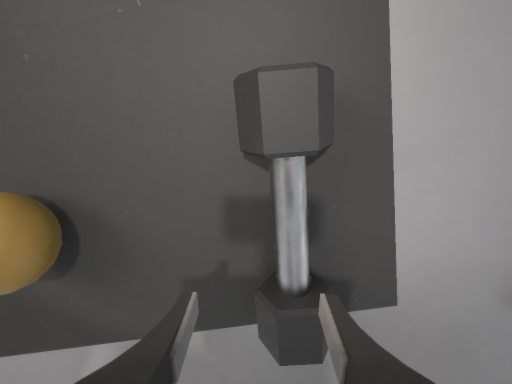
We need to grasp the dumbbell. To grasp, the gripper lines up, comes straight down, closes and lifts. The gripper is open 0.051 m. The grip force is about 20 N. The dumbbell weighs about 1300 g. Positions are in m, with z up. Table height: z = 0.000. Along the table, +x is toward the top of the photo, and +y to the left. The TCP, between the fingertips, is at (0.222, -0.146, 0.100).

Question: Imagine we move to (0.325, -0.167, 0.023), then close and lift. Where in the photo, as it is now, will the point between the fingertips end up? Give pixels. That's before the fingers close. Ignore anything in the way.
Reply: (296, 65)

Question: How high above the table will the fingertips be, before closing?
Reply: 0.023 m

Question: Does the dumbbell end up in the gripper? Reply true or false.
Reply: false

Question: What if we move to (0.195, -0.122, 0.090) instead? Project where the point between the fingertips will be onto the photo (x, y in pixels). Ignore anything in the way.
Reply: (209, 334)

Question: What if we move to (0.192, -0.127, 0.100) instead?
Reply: (218, 358)

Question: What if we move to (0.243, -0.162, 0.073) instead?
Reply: (292, 230)

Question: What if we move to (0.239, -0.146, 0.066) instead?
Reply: (258, 231)
